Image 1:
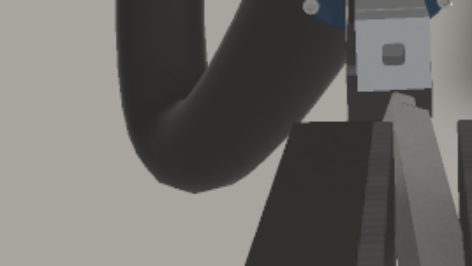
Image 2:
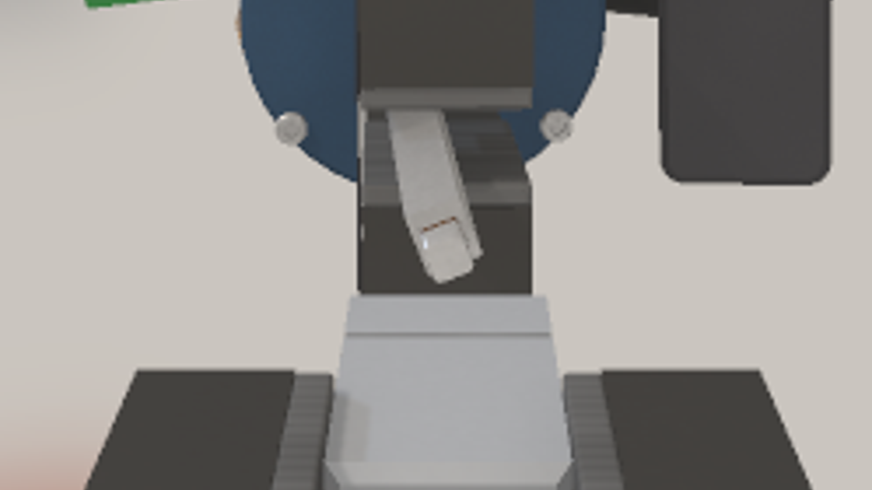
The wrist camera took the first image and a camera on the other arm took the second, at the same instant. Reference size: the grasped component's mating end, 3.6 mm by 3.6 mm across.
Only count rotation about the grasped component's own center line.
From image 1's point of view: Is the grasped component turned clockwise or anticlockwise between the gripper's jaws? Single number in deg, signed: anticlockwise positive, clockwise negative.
-21

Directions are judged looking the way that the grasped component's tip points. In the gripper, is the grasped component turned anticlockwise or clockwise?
Clockwise

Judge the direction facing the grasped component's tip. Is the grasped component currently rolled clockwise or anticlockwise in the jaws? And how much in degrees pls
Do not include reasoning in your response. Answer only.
Anticlockwise, 21°

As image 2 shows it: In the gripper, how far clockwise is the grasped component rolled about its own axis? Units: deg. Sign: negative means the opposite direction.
-21

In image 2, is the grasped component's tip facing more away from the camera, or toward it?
Toward
